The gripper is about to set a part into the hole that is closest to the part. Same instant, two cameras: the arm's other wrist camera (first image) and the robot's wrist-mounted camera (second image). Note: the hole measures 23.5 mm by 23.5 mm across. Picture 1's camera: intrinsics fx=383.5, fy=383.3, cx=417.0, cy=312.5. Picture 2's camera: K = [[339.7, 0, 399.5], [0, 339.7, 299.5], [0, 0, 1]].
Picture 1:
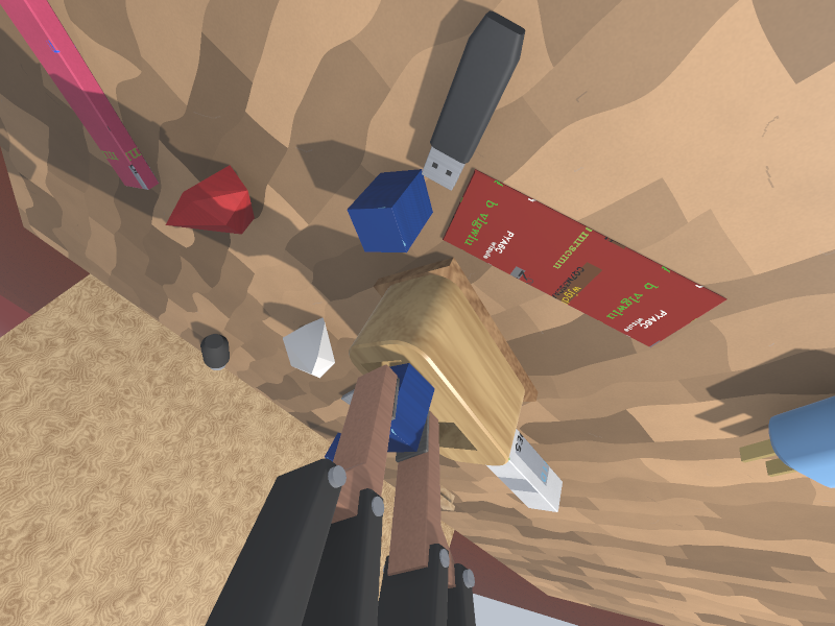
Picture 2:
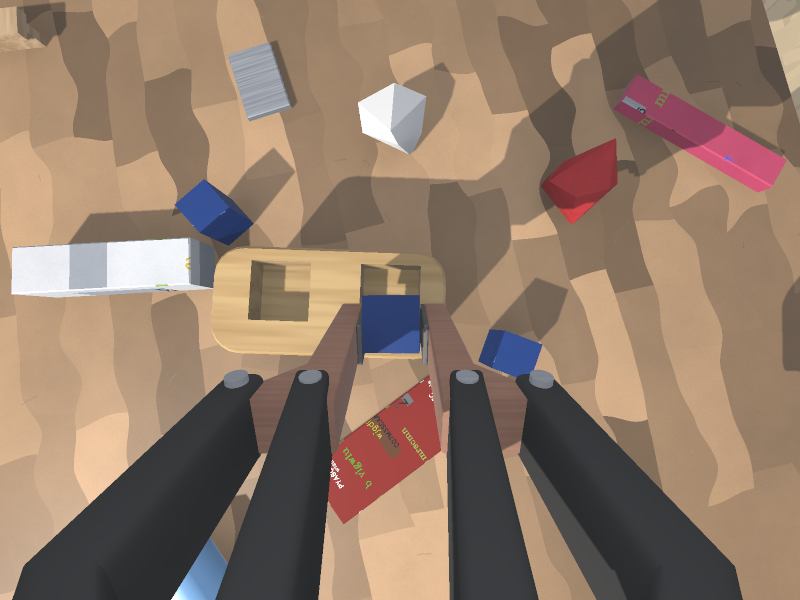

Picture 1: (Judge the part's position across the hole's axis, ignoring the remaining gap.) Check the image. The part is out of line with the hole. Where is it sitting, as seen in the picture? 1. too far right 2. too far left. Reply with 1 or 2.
1
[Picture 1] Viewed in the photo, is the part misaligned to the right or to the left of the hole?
Right
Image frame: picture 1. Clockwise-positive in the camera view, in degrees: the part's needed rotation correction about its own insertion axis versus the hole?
2°
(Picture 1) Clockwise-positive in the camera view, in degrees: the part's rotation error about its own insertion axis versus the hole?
-2°
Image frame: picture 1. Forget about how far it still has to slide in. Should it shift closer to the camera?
No
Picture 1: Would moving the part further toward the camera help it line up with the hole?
No
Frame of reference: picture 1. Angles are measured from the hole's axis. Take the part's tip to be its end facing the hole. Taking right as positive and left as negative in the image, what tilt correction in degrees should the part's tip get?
6°
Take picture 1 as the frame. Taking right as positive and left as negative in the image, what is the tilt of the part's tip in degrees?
-6°
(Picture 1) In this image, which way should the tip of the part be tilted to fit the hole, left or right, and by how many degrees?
Right, 6 degrees
